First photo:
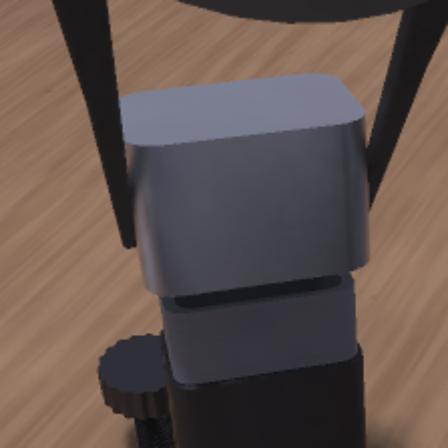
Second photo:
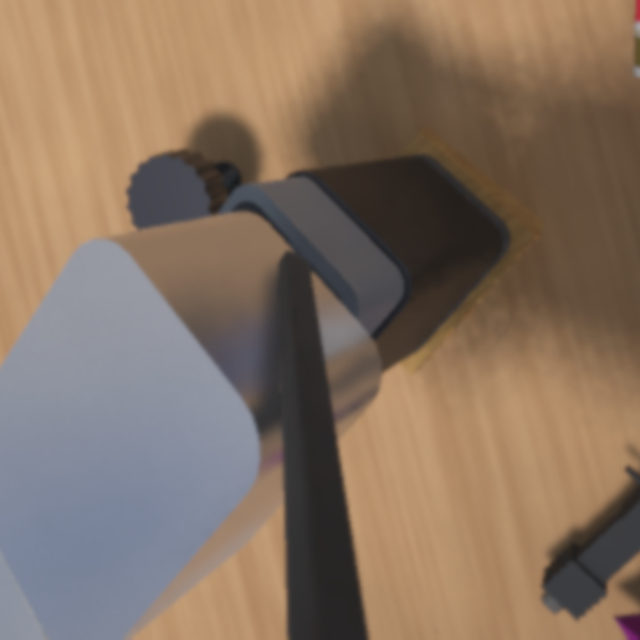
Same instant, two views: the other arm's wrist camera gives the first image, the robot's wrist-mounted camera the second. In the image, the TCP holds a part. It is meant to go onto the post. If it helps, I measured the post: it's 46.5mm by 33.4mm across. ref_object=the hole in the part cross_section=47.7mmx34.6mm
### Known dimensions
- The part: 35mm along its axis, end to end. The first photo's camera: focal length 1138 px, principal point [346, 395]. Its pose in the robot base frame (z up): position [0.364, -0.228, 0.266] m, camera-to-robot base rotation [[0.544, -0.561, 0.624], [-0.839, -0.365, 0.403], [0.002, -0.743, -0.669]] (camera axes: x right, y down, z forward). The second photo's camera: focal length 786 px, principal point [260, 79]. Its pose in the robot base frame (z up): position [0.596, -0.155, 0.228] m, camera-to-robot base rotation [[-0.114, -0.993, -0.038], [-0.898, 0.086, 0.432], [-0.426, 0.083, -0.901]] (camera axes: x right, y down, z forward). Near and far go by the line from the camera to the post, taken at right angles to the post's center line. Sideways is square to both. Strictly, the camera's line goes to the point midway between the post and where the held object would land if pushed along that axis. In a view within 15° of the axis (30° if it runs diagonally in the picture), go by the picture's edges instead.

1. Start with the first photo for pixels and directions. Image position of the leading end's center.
[250, 250]
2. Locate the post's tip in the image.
[252, 272]
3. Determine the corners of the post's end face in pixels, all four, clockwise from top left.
[152, 258], [328, 234], [359, 288], [165, 316]
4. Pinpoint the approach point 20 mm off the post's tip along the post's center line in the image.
[245, 197]
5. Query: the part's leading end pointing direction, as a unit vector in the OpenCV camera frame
[0.04, 0.85, 0.53]
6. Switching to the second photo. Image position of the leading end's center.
[232, 380]
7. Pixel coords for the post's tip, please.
[237, 323]
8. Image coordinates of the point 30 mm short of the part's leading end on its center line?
[111, 440]
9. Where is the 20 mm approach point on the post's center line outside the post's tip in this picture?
[169, 350]
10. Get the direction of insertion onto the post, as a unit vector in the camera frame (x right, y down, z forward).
[0.55, 0.03, 0.83]
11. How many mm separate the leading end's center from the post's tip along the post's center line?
10.2 mm
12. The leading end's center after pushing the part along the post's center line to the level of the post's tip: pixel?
[264, 364]
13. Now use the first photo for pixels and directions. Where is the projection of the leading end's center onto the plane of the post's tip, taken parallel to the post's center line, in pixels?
[254, 288]
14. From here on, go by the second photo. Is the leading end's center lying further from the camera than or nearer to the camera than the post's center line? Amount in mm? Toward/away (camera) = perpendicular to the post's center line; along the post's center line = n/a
nearer, 2.4 mm
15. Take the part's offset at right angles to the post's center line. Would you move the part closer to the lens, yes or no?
No
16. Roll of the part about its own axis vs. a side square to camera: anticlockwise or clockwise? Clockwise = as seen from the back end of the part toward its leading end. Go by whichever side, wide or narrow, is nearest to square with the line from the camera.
anticlockwise
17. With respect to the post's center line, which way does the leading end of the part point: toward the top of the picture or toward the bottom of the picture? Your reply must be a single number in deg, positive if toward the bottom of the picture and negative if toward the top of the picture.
0
